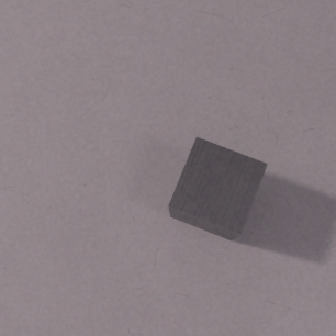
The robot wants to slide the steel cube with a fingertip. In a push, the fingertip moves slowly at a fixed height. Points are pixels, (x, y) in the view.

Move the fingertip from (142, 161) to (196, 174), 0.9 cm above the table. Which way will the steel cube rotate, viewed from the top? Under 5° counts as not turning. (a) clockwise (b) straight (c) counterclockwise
a
